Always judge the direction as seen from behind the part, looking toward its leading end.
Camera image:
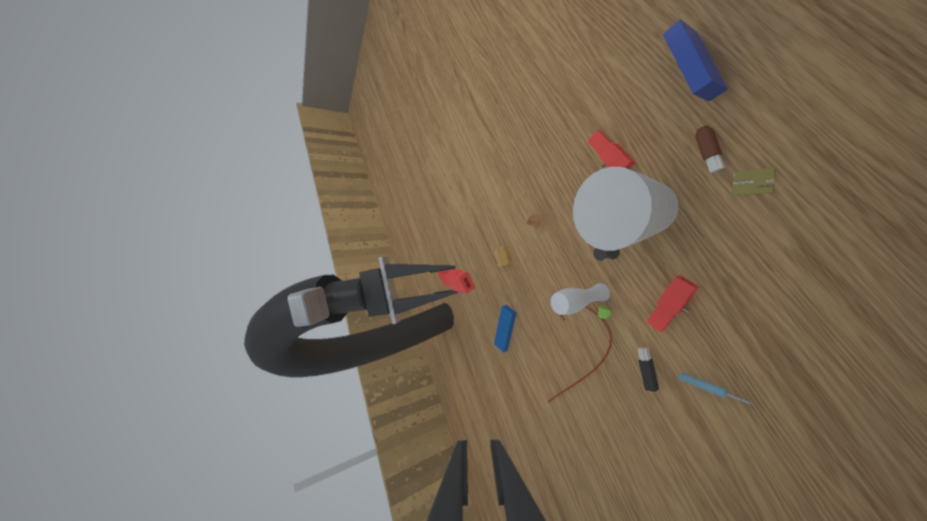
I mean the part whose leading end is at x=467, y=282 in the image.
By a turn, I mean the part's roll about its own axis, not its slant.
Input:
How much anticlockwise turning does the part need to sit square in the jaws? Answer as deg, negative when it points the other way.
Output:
18.7
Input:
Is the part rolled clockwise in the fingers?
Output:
Yes
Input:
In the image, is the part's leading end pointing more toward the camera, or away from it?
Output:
Toward
